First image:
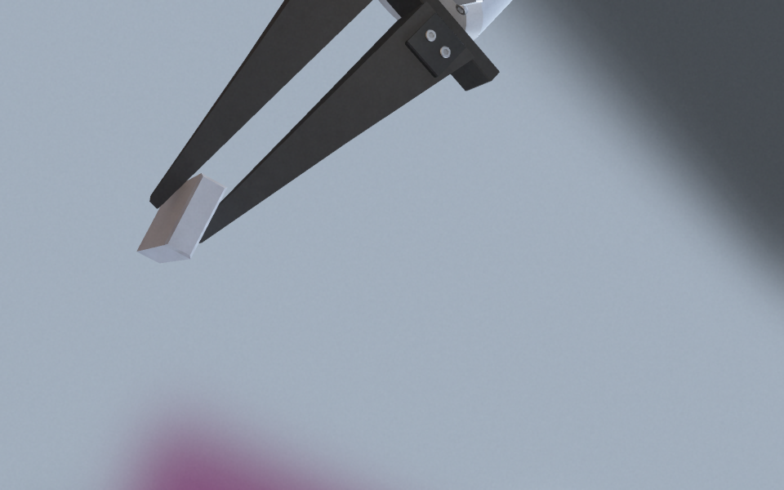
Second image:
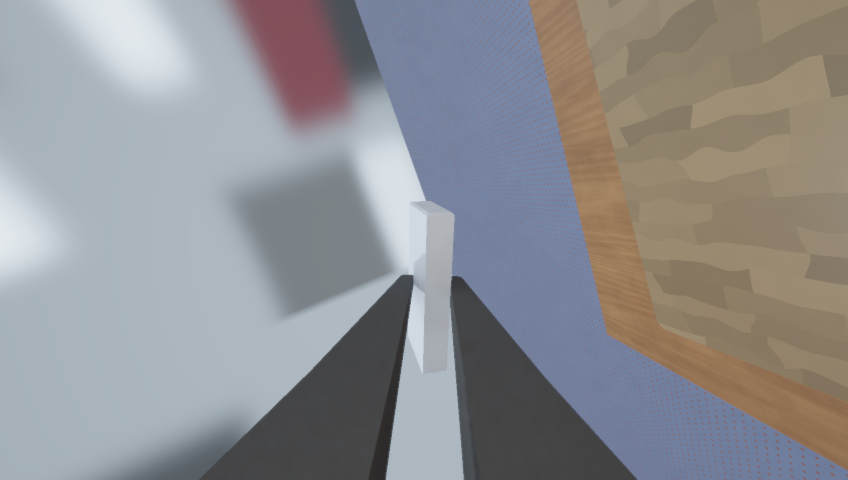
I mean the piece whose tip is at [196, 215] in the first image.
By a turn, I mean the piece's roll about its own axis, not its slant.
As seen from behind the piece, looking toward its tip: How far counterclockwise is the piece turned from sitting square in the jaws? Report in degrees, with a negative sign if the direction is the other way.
-17.1
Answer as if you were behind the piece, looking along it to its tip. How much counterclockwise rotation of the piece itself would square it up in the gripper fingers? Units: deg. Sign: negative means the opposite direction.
+17.1
